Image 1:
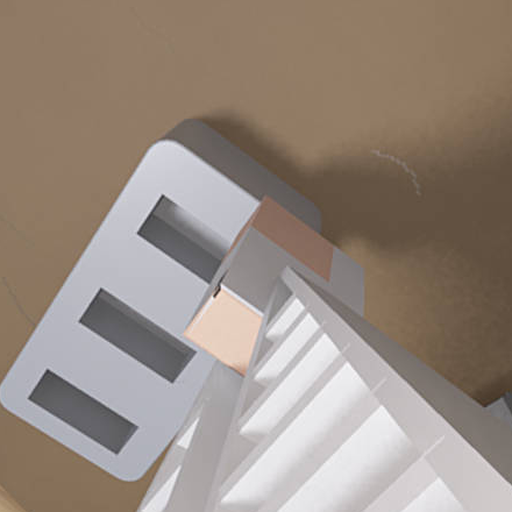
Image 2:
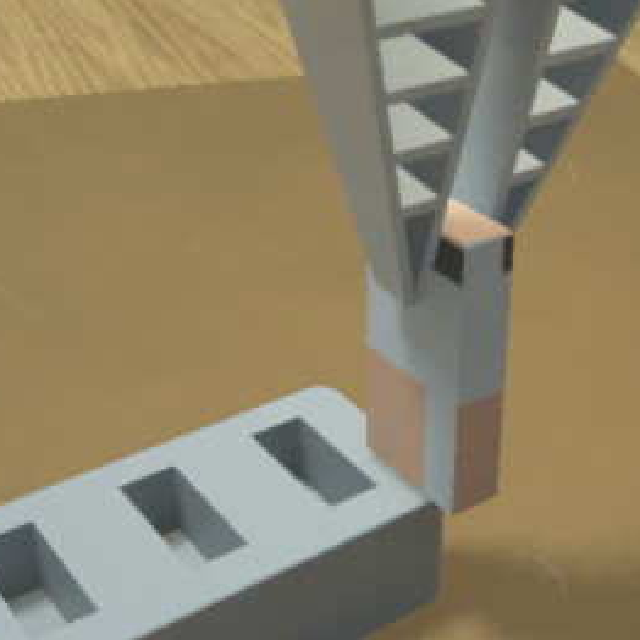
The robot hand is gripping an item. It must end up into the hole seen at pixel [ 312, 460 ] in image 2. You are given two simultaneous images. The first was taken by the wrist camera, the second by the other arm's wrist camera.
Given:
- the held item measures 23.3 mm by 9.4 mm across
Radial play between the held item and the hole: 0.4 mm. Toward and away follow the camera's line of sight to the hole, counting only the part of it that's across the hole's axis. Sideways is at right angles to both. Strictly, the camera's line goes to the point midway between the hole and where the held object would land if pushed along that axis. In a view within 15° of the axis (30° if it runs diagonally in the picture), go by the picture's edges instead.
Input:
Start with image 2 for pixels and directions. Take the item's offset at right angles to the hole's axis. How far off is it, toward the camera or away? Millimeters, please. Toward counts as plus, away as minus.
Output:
+5.2 mm
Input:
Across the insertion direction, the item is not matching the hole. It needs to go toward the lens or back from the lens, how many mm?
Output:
Back from the lens, 5.2 mm.
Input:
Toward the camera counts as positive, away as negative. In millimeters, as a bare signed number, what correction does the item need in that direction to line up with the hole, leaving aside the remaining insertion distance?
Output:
-5.2
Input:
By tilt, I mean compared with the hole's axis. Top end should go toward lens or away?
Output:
toward
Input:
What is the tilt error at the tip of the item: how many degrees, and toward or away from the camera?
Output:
2° toward the camera
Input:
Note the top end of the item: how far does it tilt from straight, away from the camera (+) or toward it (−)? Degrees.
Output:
2°
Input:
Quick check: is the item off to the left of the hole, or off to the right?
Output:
It's off to the right.
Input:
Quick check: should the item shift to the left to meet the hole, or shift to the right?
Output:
It should shift to the left.
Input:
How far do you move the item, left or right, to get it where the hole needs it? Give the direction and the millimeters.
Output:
19.5 mm left
